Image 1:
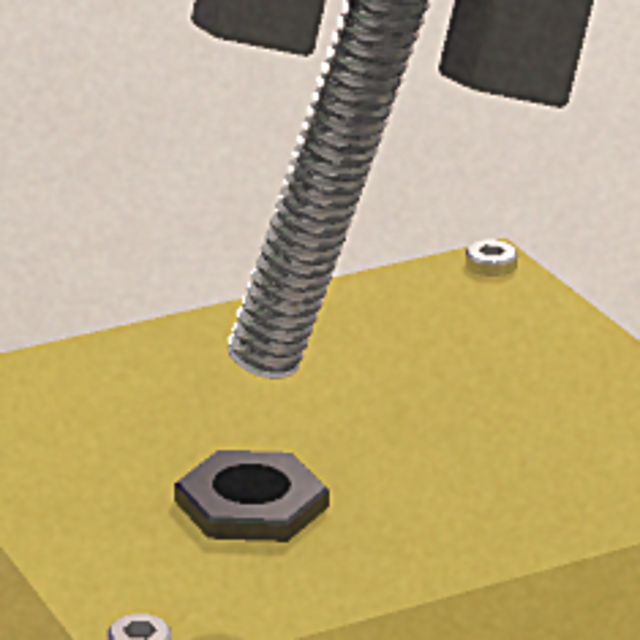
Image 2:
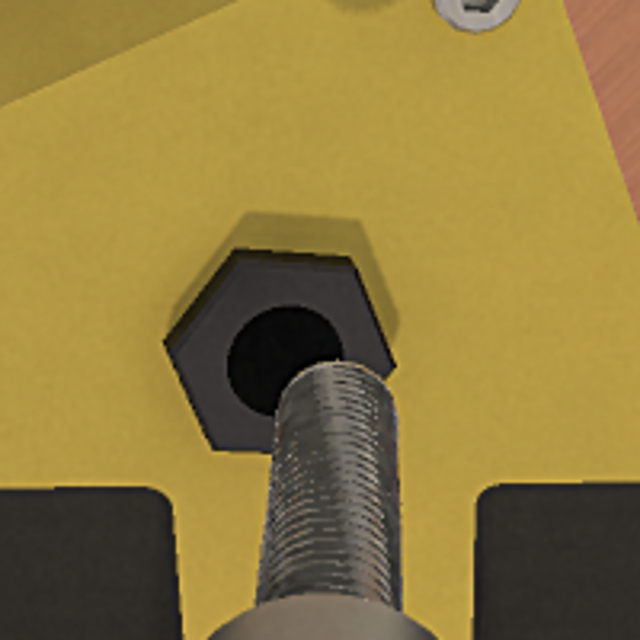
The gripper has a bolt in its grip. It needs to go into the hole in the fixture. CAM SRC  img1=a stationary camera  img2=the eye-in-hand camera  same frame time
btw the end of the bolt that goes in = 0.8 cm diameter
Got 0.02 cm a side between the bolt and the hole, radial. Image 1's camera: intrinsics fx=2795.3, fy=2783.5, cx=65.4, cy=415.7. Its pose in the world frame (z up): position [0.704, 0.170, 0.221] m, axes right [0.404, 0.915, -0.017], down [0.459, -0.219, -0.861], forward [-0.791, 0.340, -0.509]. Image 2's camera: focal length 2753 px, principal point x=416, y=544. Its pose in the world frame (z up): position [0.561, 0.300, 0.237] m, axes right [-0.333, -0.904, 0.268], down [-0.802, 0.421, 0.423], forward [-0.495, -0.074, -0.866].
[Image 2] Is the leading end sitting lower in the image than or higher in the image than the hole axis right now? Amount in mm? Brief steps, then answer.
Leading end at x=337, y=416, hole at x=285, y=361
Gap along the axis ≈ 17.1 mm
Pushed straight in, it lands at x=277, y=322
Its miss has a component of 39.7 px up in the image
Scale that way ≈ 13.32 px/mm
Offset = 39.7 / 13.32 = 3.0 mm
Answer: Higher, 3.0 mm
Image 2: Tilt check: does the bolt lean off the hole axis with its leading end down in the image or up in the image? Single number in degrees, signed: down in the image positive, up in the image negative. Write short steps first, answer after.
Leading end at x=337, y=416
30 mm back along its center line: x=329, y=590
If it were straight, that would be at x=470, y=626
The difference has a component of 43.6 px up in the image
At about 16.32 px/mm, that's 43.6 / 16.32 = 2.7 mm
Its rear end leans asin(2.7 / 30) = 5° that way, so its leading end points down in the image
Answer: 5
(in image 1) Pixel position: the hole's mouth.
x=251, y=483
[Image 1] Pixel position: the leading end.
x=262, y=358
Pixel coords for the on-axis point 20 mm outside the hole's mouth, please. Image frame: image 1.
x=254, y=320
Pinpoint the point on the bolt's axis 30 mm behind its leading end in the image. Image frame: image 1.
x=349, y=110
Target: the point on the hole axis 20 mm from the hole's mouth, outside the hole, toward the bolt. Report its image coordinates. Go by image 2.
x=356, y=476
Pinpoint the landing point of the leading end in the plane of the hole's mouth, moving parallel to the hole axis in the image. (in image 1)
x=259, y=498
